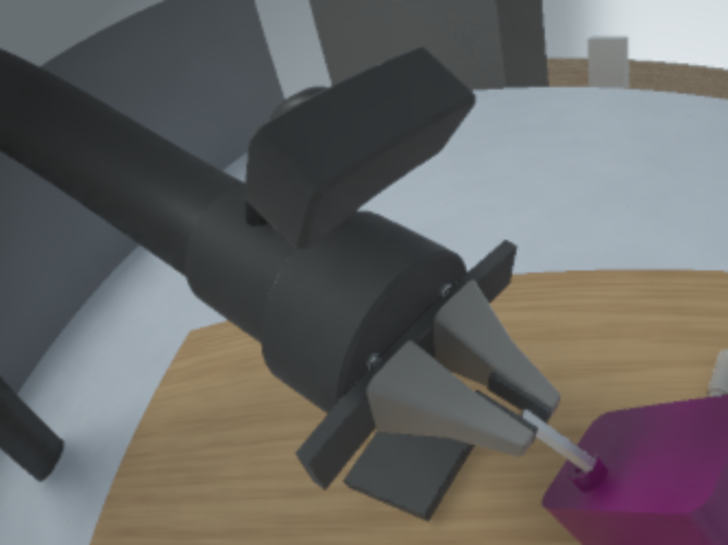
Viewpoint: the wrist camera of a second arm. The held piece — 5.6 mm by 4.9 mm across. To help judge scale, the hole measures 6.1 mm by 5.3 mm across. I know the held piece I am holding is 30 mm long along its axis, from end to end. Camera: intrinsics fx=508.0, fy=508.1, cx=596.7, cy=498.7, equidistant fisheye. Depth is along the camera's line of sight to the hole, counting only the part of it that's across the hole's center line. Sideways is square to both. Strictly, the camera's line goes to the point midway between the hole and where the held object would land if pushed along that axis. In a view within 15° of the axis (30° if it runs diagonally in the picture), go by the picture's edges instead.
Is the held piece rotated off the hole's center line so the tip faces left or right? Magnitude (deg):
Right, 11.6°
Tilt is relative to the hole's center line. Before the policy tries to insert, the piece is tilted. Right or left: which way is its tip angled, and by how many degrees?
Right, 11.6 degrees
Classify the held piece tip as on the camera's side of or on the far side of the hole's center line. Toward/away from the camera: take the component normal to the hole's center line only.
Camera's side
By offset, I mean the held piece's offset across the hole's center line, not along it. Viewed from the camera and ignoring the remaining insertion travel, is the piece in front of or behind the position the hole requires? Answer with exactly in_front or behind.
in_front
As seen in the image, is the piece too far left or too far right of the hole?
Too far right
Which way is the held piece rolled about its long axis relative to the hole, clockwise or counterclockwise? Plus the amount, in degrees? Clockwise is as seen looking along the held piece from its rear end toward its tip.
Unclear from this view: somewhere between 22.0° clockwise and 38.0° counterclockwise. A closer look or another angle would help.
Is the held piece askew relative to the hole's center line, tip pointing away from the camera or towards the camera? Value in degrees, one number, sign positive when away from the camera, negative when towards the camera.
1.1
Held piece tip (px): (590, 465)
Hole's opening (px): (581, 465)
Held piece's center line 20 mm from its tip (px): (544, 432)
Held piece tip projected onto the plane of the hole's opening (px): (591, 466)
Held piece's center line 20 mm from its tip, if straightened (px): (553, 422)
